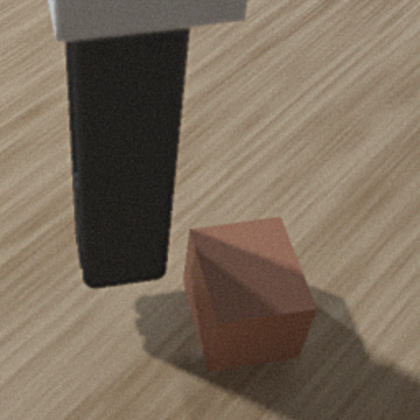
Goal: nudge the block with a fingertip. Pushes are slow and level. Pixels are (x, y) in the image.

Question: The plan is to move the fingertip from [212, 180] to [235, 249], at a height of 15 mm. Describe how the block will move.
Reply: It slides along with almost no turn.
